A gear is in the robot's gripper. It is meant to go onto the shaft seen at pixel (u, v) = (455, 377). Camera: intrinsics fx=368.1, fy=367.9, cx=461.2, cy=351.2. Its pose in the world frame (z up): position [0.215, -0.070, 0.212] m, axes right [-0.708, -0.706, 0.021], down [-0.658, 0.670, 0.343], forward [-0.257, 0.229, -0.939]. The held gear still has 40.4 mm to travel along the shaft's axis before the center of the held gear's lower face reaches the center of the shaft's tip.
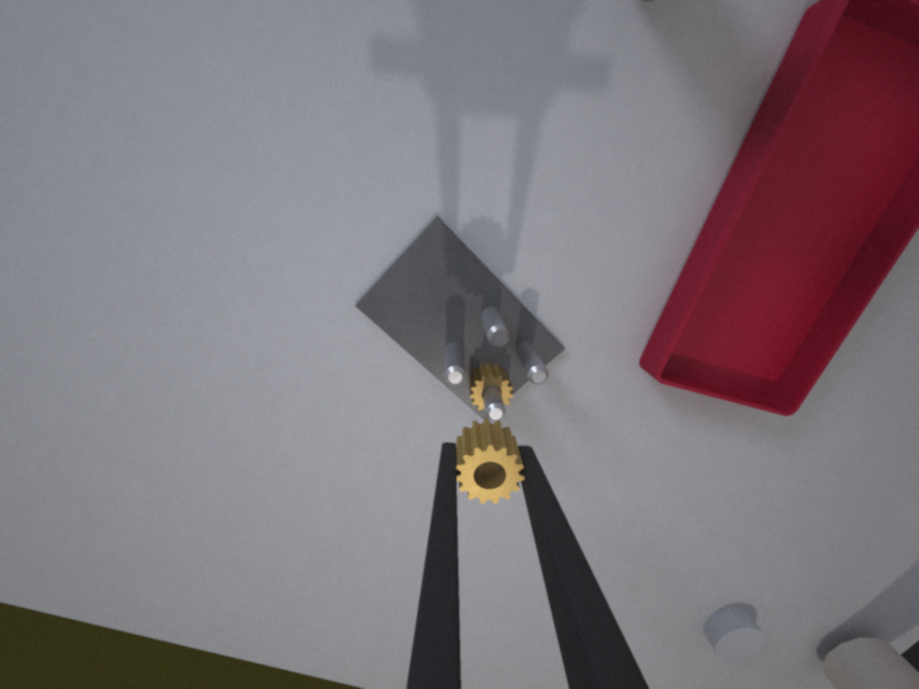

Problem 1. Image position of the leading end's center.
(485, 445)
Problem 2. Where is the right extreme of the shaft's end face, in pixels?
(462, 376)
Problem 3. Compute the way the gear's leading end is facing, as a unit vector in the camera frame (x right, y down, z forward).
[-0.01, -0.31, 0.95]
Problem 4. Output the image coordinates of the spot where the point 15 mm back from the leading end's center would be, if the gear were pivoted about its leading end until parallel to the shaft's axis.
(489, 468)
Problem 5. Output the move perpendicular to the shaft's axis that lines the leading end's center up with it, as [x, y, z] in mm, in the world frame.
[18.2, -0.5, 0.0]
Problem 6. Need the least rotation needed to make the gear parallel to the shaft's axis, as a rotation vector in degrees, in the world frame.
[-1, -2, 0]
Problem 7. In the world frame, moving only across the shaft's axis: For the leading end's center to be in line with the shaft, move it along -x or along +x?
+x
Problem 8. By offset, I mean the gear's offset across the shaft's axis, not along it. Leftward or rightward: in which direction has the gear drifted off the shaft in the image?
Rightward
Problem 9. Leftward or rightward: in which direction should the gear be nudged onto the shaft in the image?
Leftward
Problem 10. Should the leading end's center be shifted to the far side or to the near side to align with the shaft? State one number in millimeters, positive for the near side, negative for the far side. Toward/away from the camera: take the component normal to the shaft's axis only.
14
